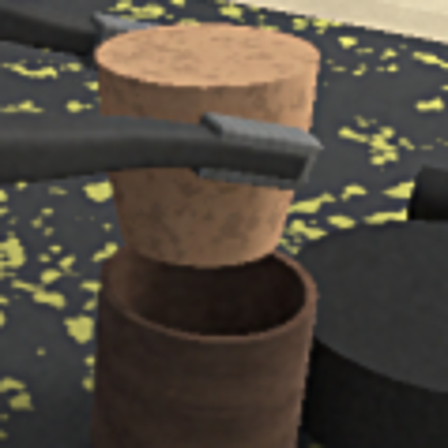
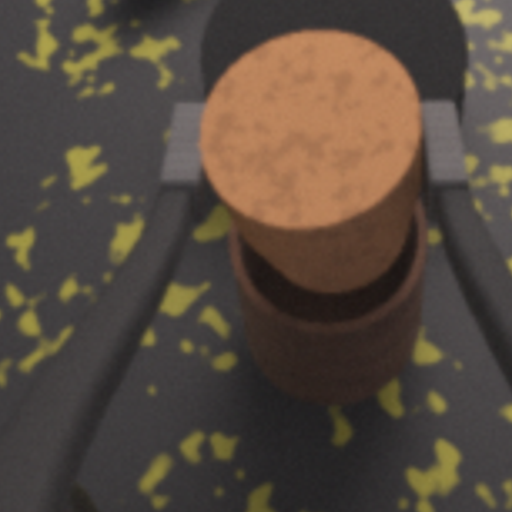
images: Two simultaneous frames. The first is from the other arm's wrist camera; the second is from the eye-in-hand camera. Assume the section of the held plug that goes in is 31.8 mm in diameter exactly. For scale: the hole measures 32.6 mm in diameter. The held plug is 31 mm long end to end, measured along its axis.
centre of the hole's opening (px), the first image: (207, 283)
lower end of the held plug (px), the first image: (199, 233)
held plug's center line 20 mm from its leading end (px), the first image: (203, 119)
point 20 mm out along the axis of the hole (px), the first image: (218, 178)
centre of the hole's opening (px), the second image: (328, 231)
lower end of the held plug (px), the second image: (335, 219)
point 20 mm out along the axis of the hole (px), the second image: (325, 175)
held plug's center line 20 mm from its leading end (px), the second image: (319, 158)
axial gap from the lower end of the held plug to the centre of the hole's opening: 11.0 mm
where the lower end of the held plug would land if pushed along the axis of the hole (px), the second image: (336, 248)
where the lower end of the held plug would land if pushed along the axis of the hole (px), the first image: (193, 290)
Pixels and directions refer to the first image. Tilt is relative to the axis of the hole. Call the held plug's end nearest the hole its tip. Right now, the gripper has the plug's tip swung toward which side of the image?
Right
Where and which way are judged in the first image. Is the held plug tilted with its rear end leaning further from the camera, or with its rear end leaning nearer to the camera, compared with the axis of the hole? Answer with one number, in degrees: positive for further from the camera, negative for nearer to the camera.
+5
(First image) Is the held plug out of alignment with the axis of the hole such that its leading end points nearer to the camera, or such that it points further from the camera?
nearer
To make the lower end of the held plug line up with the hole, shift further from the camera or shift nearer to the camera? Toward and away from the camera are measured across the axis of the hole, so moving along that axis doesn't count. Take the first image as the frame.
further
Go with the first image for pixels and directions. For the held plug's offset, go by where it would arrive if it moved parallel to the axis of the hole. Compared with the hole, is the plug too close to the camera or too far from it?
Too close
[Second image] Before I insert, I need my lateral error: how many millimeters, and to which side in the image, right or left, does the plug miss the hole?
1.3 mm, right
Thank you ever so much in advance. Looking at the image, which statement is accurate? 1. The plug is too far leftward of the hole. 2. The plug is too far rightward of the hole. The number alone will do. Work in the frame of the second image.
2
